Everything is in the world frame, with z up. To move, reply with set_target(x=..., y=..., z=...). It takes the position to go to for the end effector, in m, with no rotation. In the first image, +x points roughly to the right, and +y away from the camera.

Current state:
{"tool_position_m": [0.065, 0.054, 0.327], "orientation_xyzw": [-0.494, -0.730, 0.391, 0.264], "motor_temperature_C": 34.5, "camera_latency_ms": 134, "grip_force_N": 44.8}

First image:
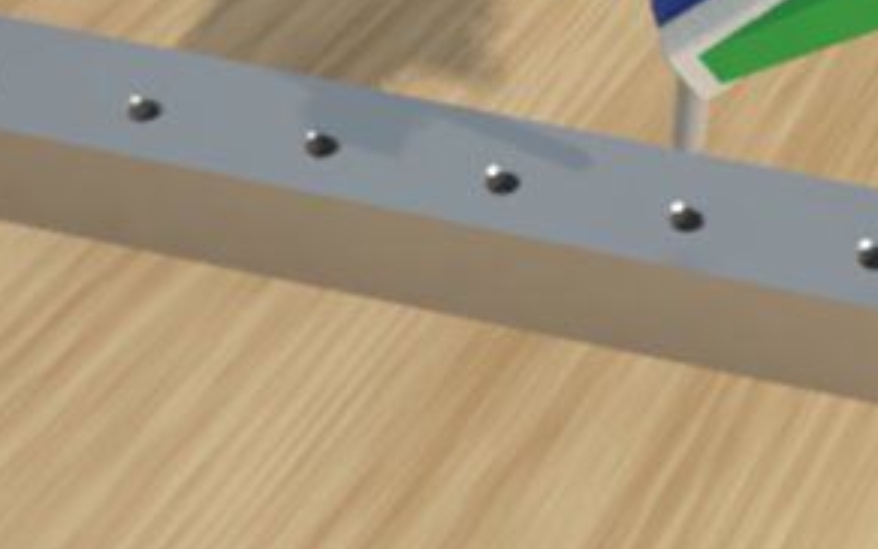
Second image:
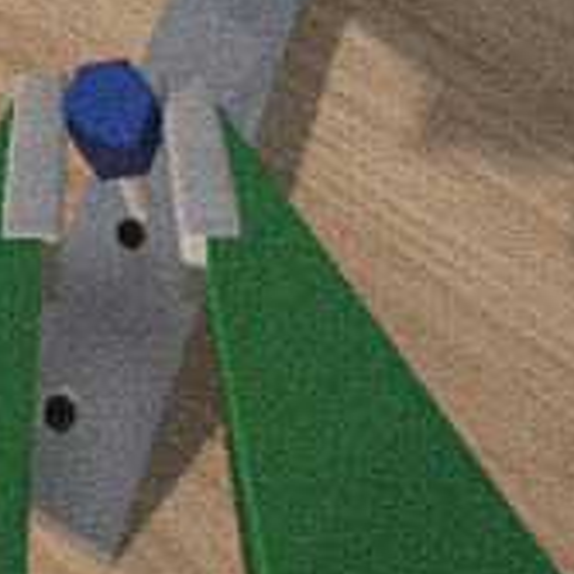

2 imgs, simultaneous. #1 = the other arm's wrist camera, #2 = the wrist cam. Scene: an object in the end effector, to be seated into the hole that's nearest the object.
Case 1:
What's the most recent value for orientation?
[-0.494, -0.730, 0.391, 0.264]
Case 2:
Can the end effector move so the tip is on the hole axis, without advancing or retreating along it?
set_target(x=0.066, y=0.053, z=0.327)
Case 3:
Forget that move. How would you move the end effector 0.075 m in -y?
set_target(x=0.065, y=-0.021, z=0.327)
